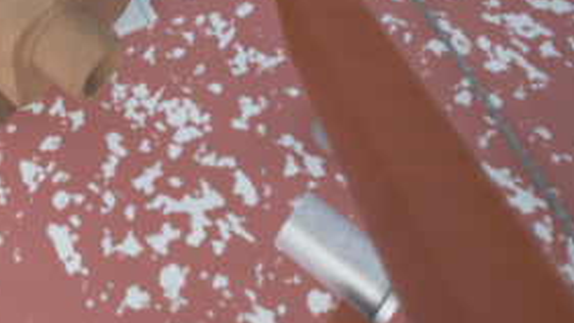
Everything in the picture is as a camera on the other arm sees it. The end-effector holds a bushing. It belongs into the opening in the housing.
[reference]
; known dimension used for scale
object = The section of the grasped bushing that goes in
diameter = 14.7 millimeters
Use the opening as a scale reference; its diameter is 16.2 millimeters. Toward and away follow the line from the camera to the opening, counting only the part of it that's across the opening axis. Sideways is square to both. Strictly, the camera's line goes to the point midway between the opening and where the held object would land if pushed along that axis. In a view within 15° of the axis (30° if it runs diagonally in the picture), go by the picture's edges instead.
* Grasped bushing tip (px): [290, 216]
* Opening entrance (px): [102, 72]
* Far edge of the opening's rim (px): [109, 78]
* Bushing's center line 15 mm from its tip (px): [349, 263]
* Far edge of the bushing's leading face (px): [291, 216]
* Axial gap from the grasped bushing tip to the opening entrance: 60.0 mm
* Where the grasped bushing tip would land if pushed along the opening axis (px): [99, 64]
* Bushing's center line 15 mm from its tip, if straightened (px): [349, 263]
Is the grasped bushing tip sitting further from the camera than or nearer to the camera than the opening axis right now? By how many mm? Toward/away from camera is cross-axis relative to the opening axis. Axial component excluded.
6.2 mm nearer
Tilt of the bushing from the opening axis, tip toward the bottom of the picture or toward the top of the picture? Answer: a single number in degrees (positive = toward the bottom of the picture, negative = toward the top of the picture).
0
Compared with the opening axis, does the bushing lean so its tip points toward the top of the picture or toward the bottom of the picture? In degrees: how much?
0°
